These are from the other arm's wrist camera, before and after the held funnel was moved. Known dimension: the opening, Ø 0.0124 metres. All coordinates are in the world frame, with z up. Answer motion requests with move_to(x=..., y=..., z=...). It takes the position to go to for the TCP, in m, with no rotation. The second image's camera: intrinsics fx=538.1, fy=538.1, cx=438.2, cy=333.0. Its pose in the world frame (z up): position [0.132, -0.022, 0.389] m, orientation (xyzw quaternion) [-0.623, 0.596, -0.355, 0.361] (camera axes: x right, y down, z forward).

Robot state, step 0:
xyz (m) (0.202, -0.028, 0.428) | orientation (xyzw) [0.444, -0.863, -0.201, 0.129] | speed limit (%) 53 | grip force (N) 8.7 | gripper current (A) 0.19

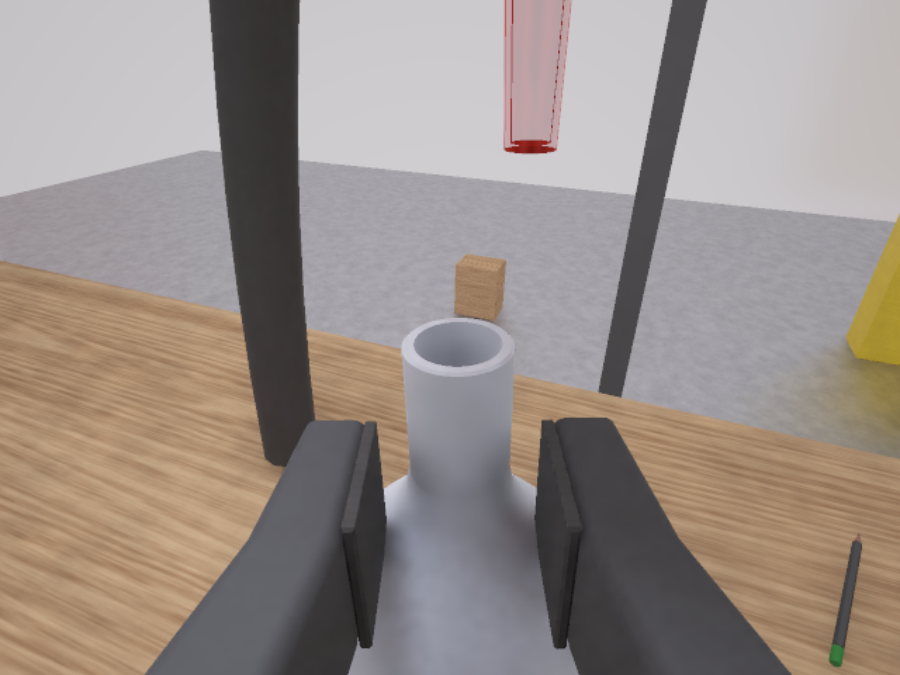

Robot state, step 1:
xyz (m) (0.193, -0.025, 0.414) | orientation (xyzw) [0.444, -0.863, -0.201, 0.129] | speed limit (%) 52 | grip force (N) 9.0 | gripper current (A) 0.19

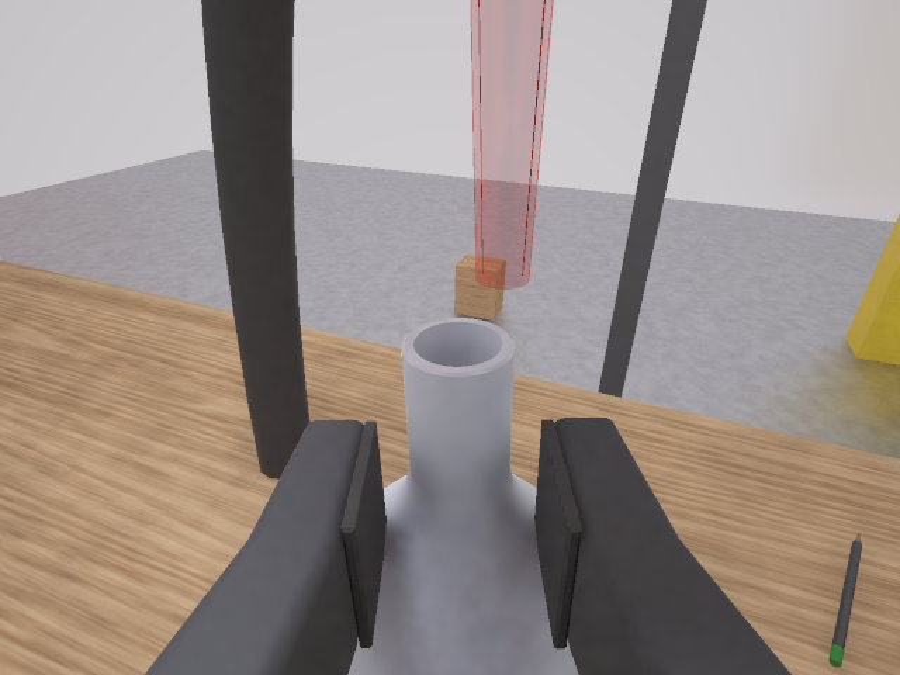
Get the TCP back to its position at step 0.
move_to(x=0.202, y=-0.028, z=0.428)
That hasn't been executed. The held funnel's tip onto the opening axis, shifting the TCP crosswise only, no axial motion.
move_to(x=0.197, y=-0.019, z=0.414)
